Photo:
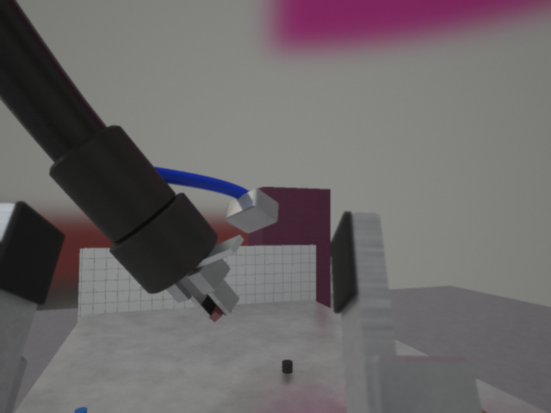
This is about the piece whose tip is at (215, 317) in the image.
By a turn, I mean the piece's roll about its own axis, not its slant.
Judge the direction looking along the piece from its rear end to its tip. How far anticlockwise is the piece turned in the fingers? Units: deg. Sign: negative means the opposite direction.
-19

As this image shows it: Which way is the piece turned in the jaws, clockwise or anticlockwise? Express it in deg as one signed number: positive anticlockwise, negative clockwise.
+19
